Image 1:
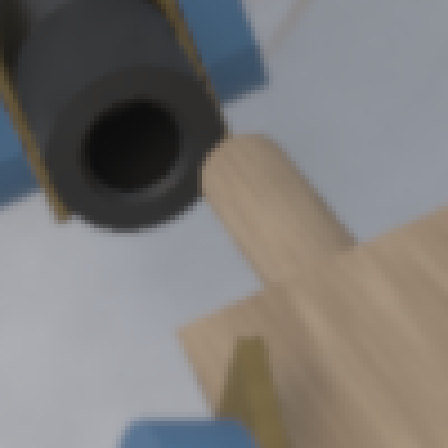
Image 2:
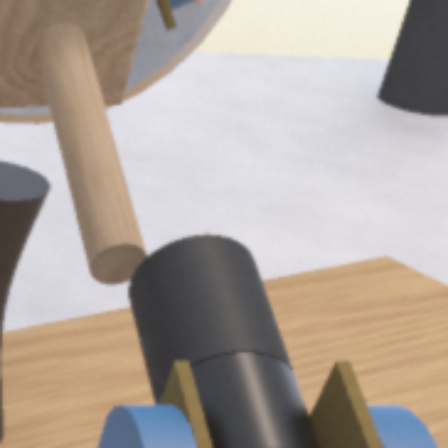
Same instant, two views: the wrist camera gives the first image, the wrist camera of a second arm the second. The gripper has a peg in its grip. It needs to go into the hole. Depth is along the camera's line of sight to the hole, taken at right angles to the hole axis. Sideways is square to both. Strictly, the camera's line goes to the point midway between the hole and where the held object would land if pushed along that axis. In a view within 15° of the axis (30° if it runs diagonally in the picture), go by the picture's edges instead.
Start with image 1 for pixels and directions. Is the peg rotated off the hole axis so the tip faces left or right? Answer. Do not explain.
left
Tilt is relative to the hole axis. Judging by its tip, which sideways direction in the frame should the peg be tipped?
Right
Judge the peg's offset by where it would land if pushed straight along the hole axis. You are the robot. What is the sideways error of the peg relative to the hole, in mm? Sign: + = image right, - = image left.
+5.0 mm
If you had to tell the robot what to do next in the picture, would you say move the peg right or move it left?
I'd say move it left.
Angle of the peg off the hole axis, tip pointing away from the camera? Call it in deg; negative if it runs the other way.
3
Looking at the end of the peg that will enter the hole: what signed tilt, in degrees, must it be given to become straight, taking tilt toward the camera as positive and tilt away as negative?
3°
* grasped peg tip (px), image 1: [244, 176]
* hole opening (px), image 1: [135, 150]
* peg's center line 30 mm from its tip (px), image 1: [389, 372]
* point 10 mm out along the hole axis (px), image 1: [166, 215]
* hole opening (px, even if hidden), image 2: [191, 282]
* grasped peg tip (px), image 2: [118, 264]
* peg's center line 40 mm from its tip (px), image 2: [50, 5]
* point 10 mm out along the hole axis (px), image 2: [170, 209]
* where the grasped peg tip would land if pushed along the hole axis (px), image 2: [127, 301]
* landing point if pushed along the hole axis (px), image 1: [227, 145]
